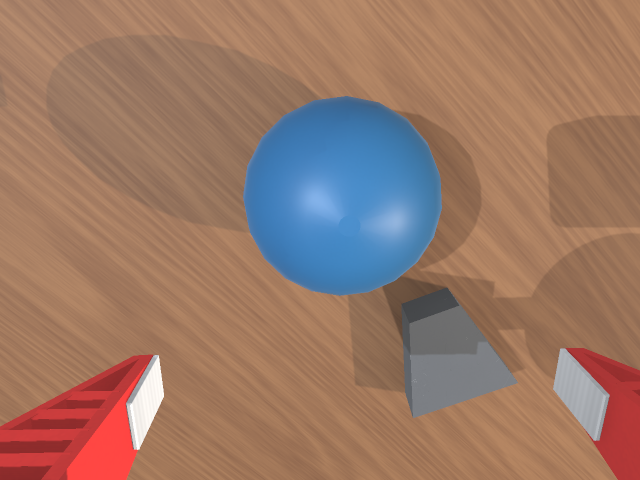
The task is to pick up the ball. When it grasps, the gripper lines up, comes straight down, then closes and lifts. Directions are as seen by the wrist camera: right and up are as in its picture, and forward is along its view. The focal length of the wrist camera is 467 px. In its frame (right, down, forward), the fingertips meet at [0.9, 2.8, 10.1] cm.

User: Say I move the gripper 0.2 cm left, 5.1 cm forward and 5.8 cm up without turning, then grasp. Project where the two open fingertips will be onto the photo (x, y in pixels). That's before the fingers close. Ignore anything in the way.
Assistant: [208, 150] and [470, 147]

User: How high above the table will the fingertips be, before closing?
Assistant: 4.9 cm

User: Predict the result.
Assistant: It slips out of the fingers as they lift.

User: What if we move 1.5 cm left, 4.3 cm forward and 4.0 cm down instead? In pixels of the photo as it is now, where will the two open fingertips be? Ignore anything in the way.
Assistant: [161, 466] and [437, 460]
